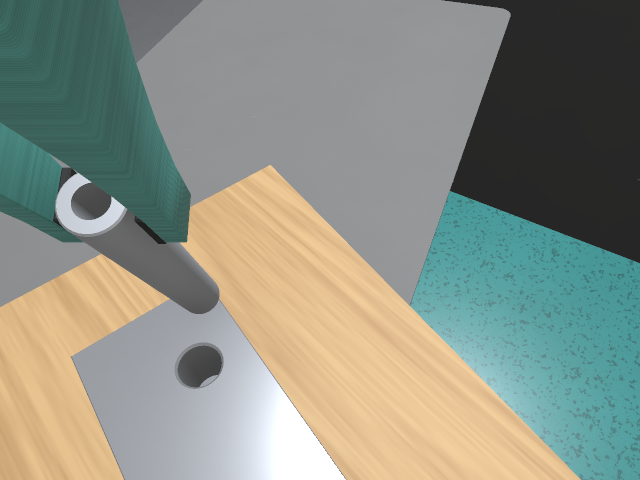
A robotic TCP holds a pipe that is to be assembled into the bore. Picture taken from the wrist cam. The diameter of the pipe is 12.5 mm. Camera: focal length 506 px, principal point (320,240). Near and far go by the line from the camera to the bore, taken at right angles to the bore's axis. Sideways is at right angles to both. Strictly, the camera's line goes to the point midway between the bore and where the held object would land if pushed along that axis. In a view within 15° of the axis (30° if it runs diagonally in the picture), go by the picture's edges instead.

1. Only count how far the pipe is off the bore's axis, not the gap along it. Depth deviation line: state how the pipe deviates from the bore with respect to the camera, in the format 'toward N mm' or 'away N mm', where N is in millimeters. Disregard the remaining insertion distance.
away 19.9 mm
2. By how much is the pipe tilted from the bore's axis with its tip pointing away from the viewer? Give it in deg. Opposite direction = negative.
20
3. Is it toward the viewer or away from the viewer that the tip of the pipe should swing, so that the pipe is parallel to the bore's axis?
Toward
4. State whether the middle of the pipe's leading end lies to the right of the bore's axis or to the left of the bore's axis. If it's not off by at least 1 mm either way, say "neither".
Right
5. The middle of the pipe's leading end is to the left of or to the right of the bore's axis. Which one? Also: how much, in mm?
Right, 10.0 mm
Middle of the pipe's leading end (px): (200,294)
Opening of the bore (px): (199,364)
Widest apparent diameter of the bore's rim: 47 px
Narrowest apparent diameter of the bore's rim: 39 px
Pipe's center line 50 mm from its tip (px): (150,252)
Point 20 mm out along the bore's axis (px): (180,333)
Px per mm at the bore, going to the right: 3.5
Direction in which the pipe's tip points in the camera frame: [0.00, 0.30, 0.95]
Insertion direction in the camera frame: [0.06, 0.62, 0.79]
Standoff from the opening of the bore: 4.3 mm
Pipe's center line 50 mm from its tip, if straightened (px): (149,186)
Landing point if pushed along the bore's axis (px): (203,301)
